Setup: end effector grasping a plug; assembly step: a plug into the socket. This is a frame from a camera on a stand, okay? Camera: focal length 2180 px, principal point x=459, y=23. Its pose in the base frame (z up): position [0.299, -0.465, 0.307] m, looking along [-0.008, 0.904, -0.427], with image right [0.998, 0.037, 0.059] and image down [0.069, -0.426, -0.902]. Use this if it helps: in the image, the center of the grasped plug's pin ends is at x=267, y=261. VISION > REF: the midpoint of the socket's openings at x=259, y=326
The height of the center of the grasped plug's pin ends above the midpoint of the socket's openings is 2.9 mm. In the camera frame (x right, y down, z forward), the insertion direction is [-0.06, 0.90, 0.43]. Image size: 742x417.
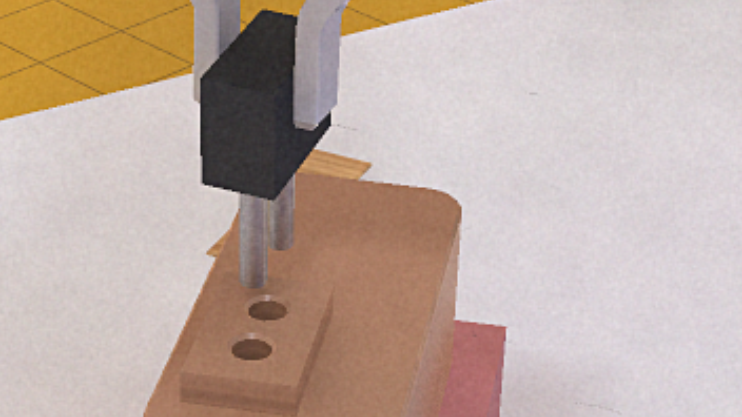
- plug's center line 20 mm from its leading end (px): x=267, y=164
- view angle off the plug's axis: 54.5 degrees
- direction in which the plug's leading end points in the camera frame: [-0.05, 0.87, 0.49]
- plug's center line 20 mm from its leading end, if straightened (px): x=269, y=160
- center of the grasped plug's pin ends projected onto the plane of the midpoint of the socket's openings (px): x=266, y=275

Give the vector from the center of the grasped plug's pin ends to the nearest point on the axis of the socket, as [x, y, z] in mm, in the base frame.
[0.7, -16.0, 0.0]

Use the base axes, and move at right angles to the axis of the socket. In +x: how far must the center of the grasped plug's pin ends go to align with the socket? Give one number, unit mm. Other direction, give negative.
0.7

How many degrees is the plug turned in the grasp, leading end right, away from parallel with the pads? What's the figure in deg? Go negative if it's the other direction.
-0.8

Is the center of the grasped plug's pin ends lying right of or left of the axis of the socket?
right

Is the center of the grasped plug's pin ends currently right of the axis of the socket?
yes

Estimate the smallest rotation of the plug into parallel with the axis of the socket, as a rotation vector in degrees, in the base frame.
[-4, 1, 0]

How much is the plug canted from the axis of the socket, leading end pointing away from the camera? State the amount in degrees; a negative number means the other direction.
3.8

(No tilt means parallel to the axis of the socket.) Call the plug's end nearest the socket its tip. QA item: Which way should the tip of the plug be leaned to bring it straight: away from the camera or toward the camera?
The tip should be leaned 3.8° toward the camera.

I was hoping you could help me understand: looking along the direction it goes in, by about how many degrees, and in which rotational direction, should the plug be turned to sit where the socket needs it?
10.4° counterclockwise

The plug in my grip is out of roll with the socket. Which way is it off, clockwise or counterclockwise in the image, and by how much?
Clockwise, by 10.4°.

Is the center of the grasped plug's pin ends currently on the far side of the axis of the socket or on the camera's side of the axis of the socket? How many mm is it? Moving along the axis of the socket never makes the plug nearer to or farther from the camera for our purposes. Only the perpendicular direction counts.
16.0 mm to the far side

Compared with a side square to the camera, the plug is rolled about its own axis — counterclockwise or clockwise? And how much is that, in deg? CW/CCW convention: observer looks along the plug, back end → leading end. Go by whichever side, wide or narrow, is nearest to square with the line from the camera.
22.9 degrees clockwise

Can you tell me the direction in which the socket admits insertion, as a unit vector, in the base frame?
[0.00, 0.00, -1.00]
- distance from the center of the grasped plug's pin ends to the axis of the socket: 16.0 mm
